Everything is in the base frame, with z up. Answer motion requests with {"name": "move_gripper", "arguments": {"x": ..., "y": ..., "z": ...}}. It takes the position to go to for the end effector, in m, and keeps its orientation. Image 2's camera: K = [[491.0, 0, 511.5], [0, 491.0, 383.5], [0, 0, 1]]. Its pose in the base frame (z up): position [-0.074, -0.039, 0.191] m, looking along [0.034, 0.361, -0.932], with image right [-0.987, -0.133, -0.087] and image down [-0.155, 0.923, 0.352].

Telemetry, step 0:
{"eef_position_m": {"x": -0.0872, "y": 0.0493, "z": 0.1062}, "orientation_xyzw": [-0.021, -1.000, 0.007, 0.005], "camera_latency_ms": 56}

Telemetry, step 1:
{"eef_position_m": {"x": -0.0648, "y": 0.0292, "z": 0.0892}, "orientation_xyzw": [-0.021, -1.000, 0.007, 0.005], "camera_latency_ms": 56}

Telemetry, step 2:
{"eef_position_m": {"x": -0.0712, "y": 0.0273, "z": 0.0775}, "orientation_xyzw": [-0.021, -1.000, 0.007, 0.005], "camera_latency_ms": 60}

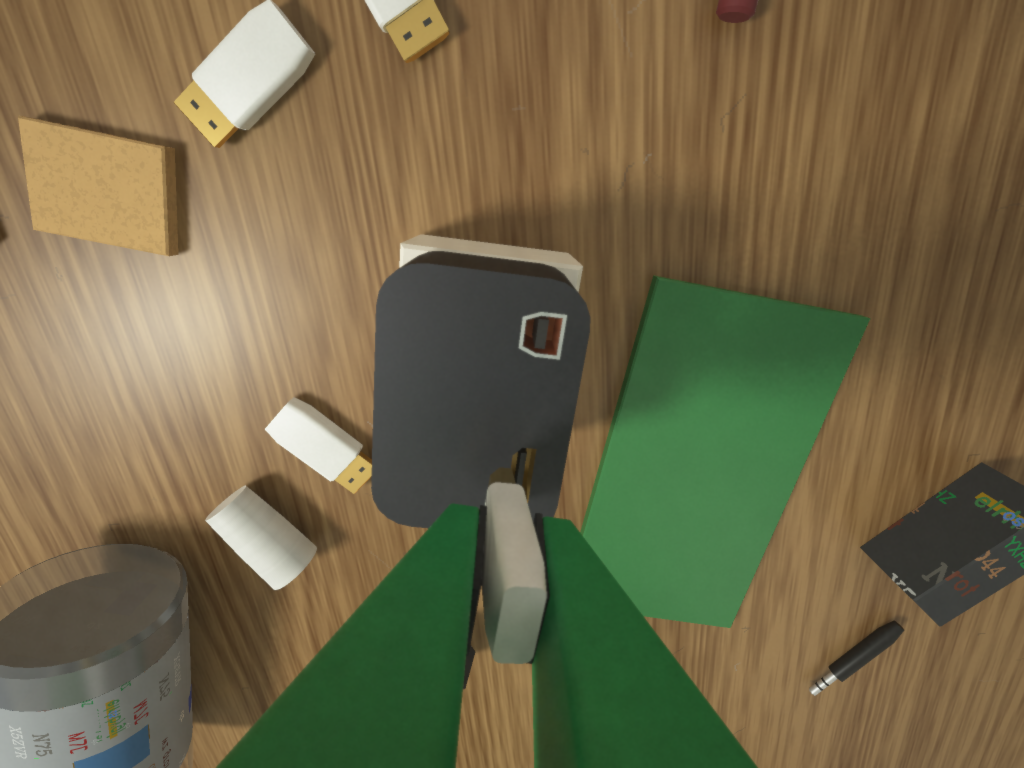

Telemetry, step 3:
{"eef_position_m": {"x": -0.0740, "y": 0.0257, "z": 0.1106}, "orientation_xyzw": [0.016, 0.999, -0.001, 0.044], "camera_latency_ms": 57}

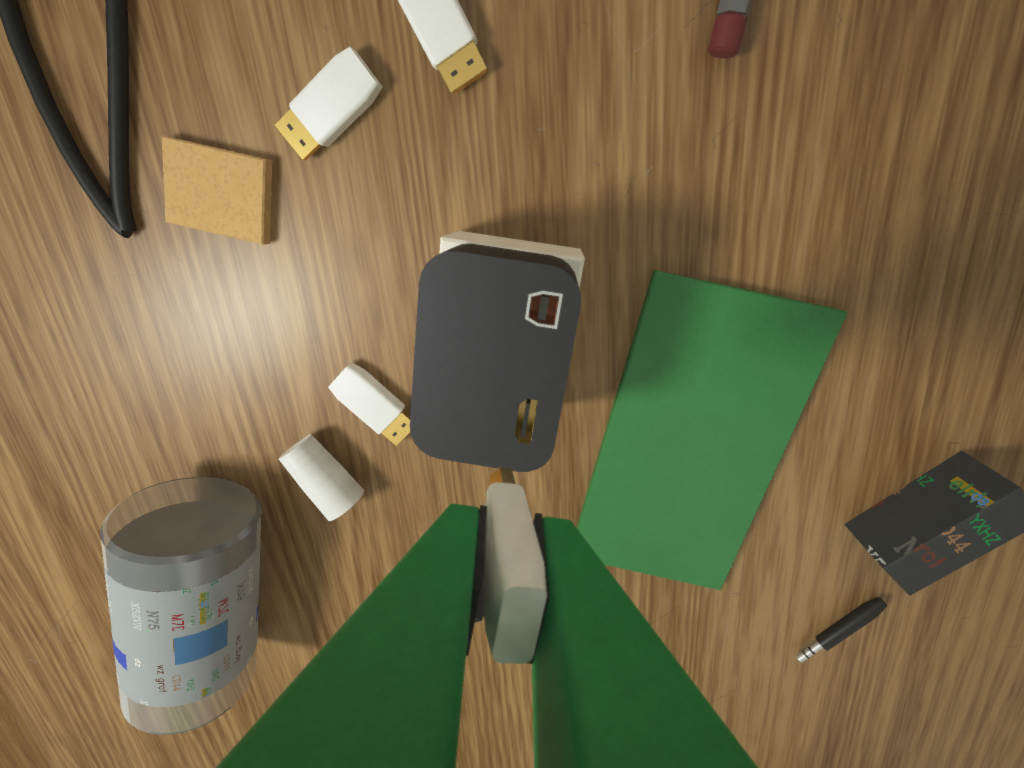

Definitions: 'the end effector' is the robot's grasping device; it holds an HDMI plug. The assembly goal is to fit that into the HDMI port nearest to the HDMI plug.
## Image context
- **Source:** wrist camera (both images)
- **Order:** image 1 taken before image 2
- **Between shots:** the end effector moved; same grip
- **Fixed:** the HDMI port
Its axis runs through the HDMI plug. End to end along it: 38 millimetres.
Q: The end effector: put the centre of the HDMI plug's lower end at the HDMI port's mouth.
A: {"name": "move_gripper", "arguments": {"x": -0.0780, "y": 0.0258, "z": 0.0702}}
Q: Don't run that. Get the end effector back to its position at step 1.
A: {"name": "move_gripper", "arguments": {"x": -0.0648, "y": 0.0292, "z": 0.0892}}
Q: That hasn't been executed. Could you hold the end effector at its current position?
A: {"name": "move_gripper", "arguments": {"x": -0.0740, "y": 0.0257, "z": 0.1106}}
